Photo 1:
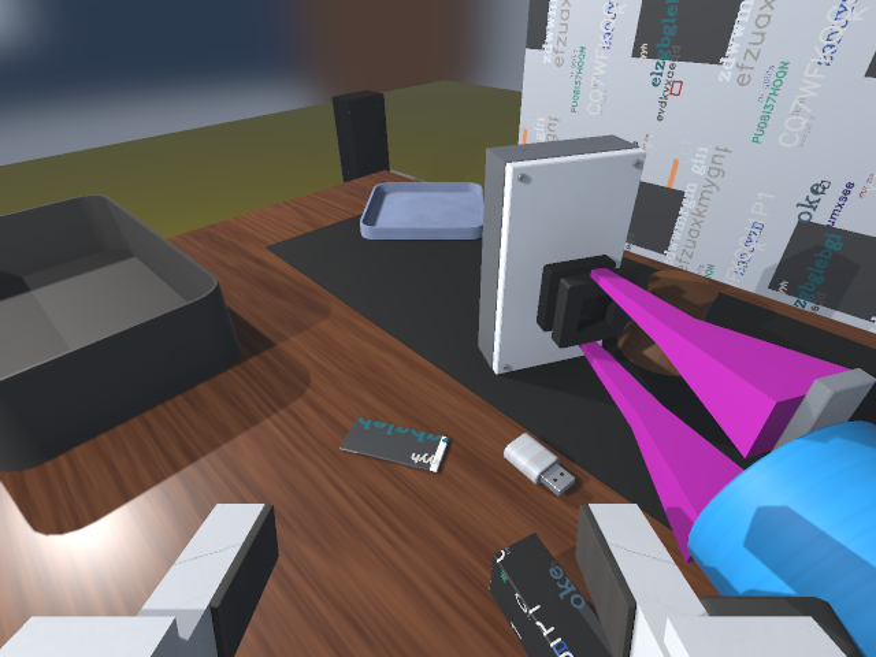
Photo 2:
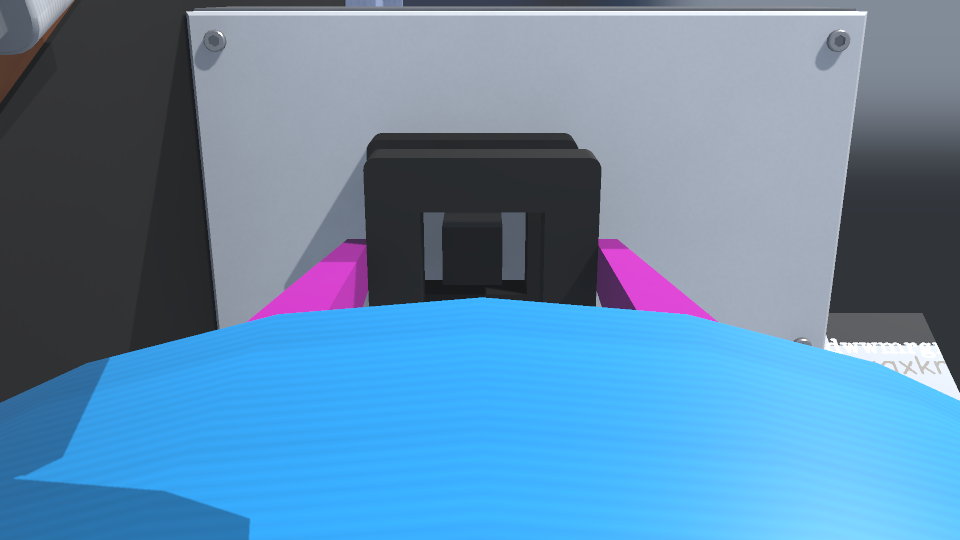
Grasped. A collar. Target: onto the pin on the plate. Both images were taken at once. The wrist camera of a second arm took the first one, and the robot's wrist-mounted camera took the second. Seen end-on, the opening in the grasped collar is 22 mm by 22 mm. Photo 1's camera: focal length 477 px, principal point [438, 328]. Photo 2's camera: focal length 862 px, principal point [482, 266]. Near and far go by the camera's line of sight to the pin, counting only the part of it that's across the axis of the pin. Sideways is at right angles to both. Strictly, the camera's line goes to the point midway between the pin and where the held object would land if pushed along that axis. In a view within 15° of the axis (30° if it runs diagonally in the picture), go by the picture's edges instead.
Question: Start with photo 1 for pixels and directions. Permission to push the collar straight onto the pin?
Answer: Yes. It's lined up and straight, so guide it straight on.
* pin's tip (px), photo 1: [587, 306]
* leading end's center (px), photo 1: [588, 303]
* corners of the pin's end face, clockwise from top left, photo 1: [580, 299], [598, 296], [594, 313], [576, 316]
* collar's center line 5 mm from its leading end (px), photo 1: [592, 308]
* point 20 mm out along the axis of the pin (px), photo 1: [607, 326]
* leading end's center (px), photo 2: [482, 256]
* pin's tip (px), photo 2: [472, 256]
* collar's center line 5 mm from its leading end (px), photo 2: [482, 264]
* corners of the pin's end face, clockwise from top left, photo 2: [441, 227], [502, 227], [502, 284], [442, 284]
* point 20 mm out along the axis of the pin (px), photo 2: [471, 291]
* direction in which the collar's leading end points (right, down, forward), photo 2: [0.00, -0.30, 0.95]
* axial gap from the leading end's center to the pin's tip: 0.2 mm
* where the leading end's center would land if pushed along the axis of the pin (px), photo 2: [482, 256]
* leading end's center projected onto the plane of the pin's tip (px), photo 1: [587, 303]
